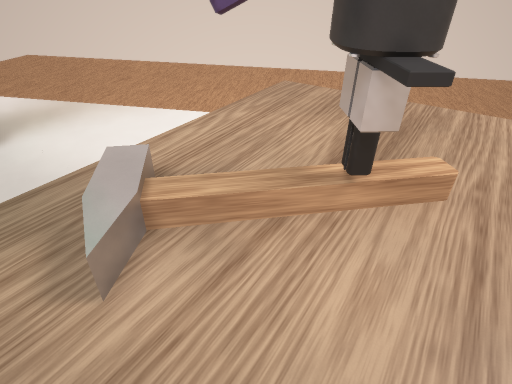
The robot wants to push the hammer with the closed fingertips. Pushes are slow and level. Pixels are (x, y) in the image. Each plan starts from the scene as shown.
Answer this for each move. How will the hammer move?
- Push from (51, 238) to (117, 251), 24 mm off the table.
It slides, and turns counterclockwise by about 15° (seen from above).
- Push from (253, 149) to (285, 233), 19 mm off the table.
It slides, and turns clockwise by about 40° (seen from above).
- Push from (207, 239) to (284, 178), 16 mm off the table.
It slides, and turns counterclockwise by about 15° (seen from above).
